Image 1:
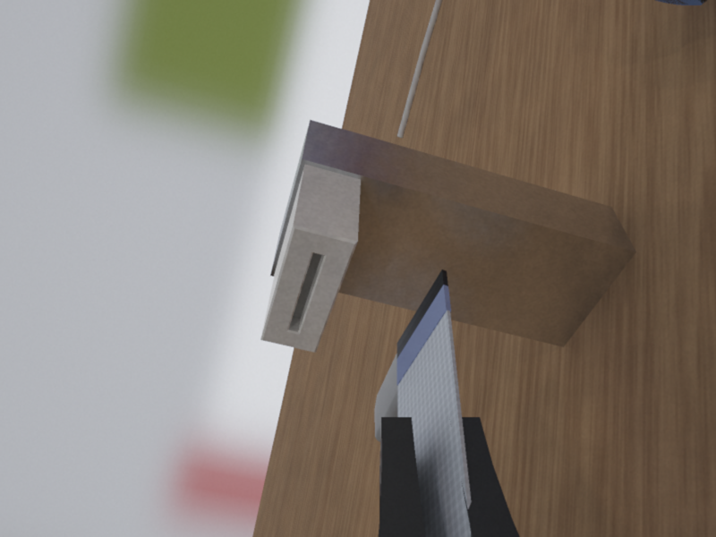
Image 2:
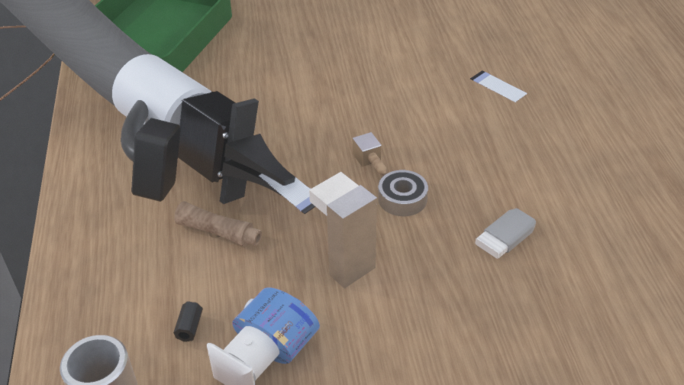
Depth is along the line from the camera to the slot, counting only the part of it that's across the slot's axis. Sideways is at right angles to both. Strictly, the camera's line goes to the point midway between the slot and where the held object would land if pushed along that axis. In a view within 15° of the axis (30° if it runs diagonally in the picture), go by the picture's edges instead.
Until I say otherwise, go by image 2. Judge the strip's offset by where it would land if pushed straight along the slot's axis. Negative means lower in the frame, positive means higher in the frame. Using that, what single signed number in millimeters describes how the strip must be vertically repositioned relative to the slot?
+16.4 mm
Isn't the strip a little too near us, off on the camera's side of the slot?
No
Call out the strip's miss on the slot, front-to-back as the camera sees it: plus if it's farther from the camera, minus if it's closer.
+12.3 mm
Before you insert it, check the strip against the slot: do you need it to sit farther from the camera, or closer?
Closer
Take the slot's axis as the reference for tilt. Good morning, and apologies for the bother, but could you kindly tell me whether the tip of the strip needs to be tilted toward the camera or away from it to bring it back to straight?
Toward
